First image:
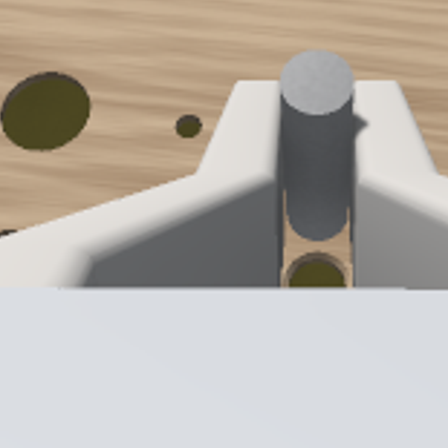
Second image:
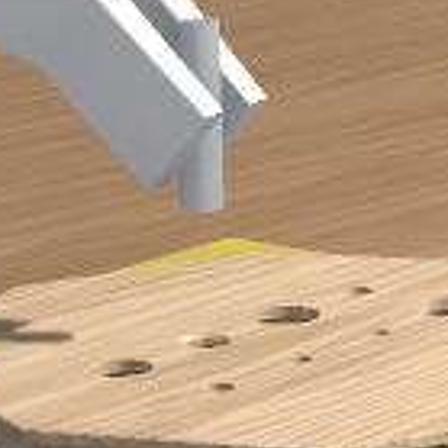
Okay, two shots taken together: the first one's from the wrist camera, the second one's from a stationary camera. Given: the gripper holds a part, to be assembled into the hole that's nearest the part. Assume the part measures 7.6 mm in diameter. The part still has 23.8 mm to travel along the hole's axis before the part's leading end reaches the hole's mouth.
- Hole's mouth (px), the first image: [317, 284]
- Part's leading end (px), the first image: [317, 211]
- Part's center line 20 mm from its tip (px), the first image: [317, 136]
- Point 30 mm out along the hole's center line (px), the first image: [317, 191]
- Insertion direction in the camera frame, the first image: [0.01, 0.60, 0.80]
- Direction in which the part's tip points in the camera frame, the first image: [0.01, 0.60, 0.80]
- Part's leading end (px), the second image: [201, 207]
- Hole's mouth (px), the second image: [204, 340]
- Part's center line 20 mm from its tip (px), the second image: [198, 91]
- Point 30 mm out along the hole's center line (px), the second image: [200, 171]
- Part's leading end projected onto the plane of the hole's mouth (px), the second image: [205, 341]
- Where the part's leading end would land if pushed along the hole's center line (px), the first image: [317, 283]
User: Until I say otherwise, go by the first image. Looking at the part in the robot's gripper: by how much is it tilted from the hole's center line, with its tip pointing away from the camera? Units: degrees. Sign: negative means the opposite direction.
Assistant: 0
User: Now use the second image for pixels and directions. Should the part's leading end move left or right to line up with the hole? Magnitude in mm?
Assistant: 0.1 mm left
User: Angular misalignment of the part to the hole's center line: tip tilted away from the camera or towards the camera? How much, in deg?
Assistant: 0 deg
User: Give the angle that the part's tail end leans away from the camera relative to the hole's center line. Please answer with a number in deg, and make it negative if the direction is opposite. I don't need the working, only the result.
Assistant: 0
